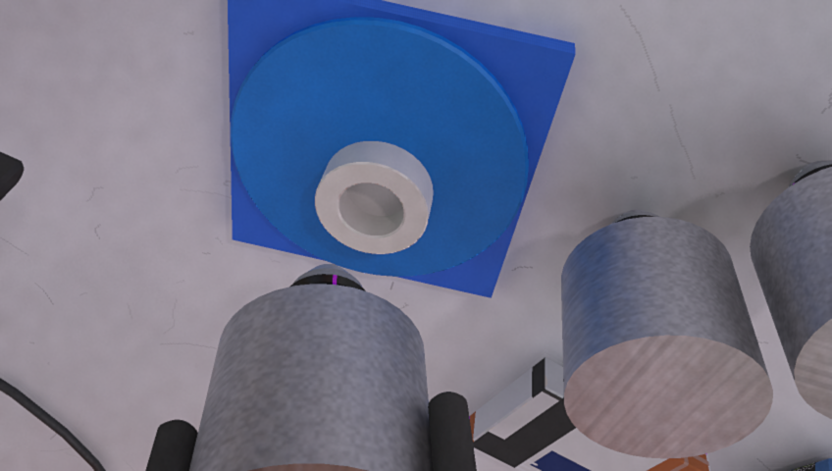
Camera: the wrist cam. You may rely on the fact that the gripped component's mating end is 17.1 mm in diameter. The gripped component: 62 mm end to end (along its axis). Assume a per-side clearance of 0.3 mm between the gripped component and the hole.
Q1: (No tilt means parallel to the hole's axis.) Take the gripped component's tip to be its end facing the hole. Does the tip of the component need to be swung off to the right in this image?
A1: Yes.

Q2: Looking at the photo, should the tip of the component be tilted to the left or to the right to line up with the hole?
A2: To the right.

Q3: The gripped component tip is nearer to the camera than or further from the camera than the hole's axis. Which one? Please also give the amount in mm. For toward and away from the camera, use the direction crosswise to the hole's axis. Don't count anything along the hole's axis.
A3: 2 mm further

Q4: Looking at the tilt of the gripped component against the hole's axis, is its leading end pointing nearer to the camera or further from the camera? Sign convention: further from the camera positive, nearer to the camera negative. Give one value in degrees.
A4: 4

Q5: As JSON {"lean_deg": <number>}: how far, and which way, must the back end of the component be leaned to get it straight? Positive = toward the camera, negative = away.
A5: {"lean_deg": -4}

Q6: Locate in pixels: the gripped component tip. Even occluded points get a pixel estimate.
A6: (328, 279)

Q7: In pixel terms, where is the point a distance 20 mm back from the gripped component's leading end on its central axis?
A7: (324, 343)

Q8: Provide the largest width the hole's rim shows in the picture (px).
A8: 67

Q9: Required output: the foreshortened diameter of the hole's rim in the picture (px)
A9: 51

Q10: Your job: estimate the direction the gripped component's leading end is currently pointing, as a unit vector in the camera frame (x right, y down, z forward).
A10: [-0.05, -0.63, 0.78]

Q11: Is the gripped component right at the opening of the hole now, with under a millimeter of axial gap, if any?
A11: No

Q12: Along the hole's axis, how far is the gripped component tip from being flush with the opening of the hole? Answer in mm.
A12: 26 mm

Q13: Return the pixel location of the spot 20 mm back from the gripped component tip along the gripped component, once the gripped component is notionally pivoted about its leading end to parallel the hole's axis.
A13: (305, 343)

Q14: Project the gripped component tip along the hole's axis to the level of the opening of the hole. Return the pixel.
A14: (352, 211)
